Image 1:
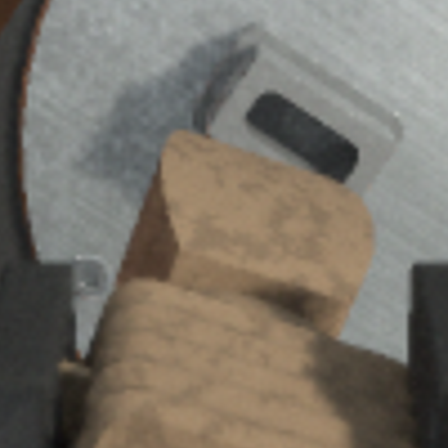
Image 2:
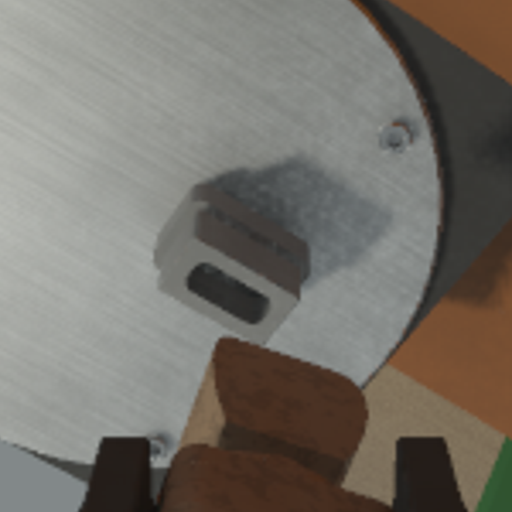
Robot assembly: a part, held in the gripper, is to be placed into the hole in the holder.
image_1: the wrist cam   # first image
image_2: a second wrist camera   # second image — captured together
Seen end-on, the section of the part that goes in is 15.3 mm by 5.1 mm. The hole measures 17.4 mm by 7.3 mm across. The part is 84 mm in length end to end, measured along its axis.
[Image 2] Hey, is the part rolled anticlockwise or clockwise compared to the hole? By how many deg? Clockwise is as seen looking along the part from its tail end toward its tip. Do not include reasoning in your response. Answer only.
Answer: 13.8 degrees anticlockwise
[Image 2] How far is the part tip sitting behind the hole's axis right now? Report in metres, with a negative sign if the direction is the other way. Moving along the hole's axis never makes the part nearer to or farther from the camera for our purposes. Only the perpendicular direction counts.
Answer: 0.000
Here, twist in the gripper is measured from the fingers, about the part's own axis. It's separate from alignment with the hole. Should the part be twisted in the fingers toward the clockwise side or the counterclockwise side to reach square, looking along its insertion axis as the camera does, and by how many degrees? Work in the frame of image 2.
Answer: the counterclockwise side, 20.0 degrees
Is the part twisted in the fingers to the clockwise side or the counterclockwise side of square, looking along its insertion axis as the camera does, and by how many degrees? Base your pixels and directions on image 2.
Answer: the clockwise side, 20.0 degrees
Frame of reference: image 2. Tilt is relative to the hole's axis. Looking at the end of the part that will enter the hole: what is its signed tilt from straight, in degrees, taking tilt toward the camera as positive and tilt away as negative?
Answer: -11.1°
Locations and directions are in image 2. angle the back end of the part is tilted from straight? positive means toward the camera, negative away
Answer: +11.1°
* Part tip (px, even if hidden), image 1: (243, 166)
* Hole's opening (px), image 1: (301, 139)
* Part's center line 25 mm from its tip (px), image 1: (243, 248)
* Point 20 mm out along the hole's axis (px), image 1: (309, 167)
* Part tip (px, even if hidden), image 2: (272, 362)
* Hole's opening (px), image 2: (228, 294)
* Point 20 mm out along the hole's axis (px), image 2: (223, 350)
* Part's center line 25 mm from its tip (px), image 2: (272, 422)
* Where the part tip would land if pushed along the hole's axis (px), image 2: (274, 297)
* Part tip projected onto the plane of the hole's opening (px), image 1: (239, 134)
